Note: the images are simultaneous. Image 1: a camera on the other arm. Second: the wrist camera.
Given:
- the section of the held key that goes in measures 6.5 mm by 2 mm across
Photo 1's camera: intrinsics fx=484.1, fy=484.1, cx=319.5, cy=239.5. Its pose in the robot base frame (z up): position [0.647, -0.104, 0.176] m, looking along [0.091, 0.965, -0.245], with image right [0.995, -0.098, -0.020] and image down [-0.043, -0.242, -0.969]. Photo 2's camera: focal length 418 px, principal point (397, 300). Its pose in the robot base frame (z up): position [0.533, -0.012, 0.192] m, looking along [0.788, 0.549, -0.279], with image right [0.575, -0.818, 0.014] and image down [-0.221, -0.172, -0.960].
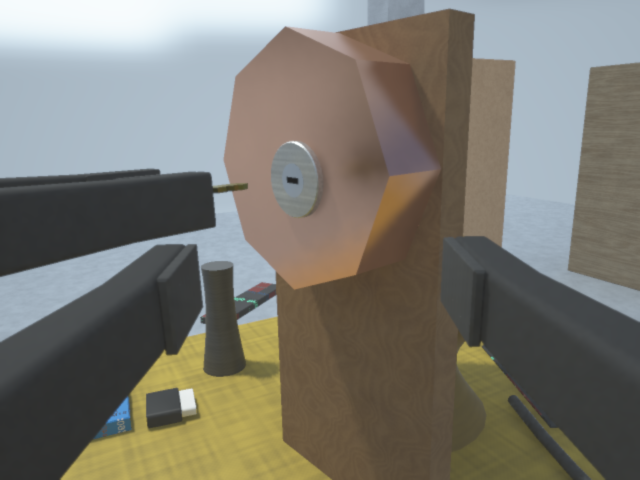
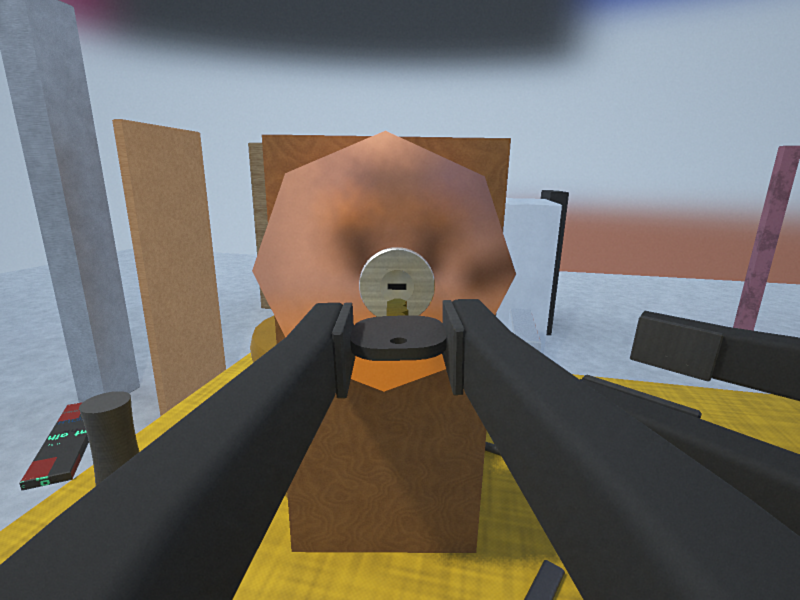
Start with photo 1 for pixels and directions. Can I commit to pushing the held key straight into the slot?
No. Roll the held key 2.3 degrees clockwise, as seen from its rear end. Then guide it straight in.
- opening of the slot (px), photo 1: (292, 180)
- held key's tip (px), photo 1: (246, 185)
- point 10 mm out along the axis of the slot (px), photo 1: (270, 183)
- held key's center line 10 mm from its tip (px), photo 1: (220, 189)
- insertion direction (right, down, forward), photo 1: [0.75, -0.18, 0.63]
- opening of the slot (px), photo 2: (397, 286)
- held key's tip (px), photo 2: (397, 301)
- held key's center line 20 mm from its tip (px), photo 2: (398, 322)
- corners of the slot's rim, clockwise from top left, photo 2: (387, 283), (406, 283), (406, 289), (387, 289)
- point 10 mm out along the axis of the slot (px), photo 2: (397, 293)
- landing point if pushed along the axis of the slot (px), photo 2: (397, 286)
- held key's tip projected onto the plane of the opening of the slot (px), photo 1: (292, 180)
